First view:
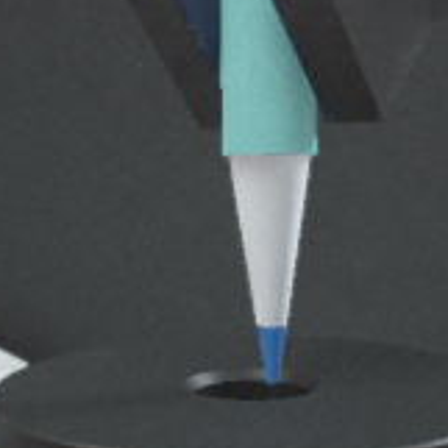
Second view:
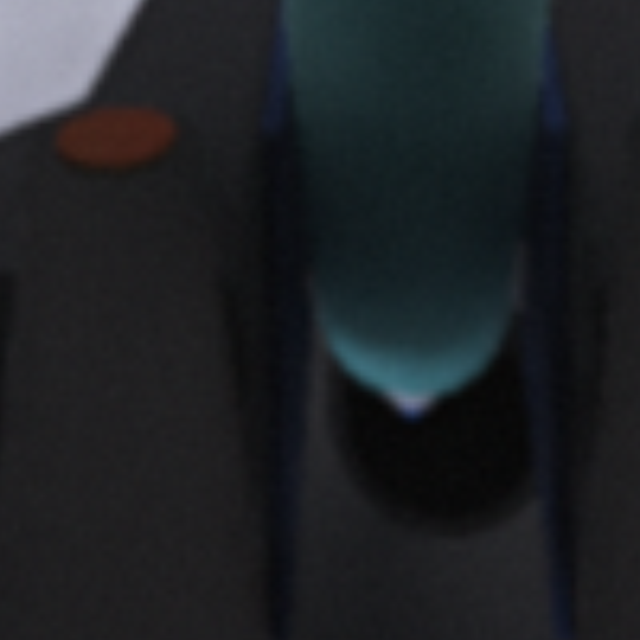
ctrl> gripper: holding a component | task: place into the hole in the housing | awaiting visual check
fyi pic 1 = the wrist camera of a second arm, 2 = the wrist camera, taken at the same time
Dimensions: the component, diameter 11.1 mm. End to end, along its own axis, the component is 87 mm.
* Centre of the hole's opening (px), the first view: (251, 383)
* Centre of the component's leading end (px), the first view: (272, 382)
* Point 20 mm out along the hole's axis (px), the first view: (251, 205)
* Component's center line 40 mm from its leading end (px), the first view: (268, 35)
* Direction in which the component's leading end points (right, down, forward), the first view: [0.01, 0.99, -0.14]
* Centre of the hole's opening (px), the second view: (447, 389)
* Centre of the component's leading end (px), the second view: (413, 405)
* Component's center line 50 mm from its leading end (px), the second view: (415, 117)
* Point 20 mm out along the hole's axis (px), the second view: (449, 296)
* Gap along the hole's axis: 0.2 mm
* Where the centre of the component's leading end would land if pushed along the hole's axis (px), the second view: (413, 405)
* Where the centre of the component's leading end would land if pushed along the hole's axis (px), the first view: (272, 384)
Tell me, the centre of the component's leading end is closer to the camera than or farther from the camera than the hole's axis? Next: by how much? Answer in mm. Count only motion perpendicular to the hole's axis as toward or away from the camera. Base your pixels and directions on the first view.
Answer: Closer, 0.4 mm
